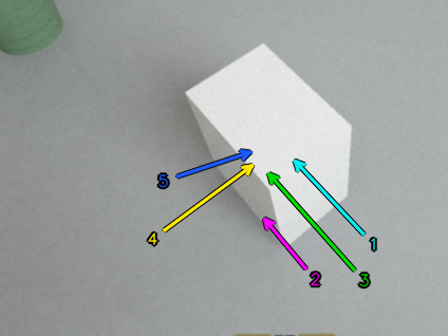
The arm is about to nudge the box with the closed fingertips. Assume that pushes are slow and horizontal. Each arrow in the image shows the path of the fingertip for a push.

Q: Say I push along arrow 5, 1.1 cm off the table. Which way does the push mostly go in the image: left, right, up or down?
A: right

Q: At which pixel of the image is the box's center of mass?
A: (274, 149)

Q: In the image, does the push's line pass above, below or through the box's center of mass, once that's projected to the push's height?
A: Above it

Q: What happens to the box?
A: It slides, and turns clockwise by about 30° (seen from above).
